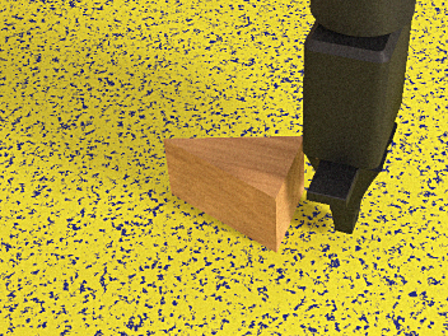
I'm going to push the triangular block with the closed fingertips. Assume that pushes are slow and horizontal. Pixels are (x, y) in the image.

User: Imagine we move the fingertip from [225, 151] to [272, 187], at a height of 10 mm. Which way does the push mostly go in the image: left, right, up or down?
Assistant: right

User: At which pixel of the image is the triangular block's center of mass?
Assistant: [248, 185]

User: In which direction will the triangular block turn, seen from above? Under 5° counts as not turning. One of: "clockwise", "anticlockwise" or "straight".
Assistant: clockwise
